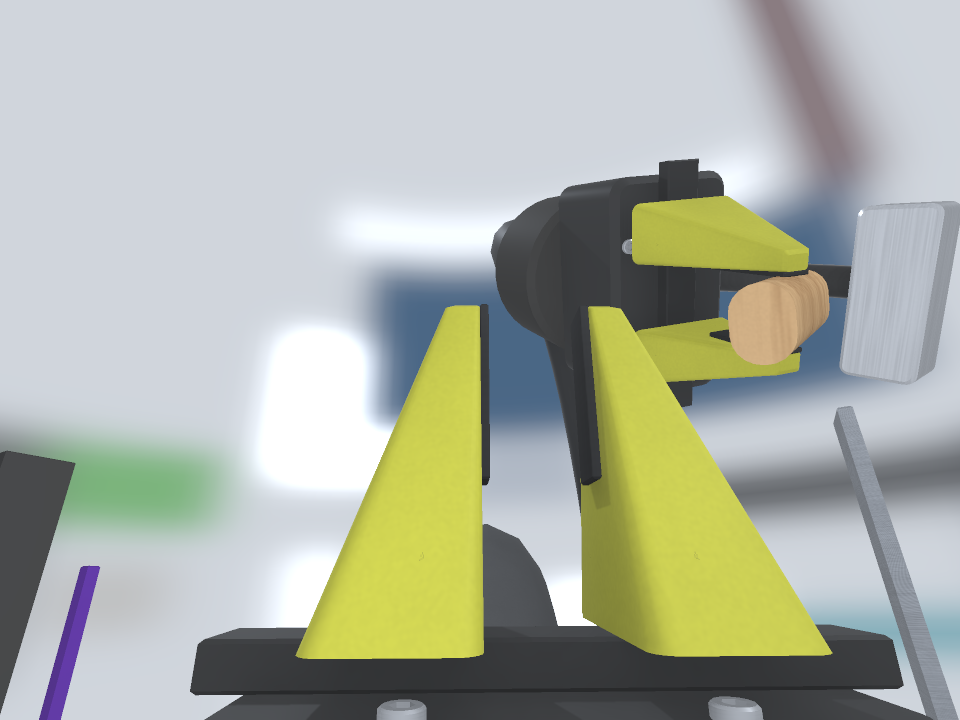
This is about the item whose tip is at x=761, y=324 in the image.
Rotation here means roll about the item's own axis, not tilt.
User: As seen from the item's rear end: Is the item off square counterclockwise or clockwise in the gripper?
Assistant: Clockwise
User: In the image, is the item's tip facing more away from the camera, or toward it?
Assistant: Toward
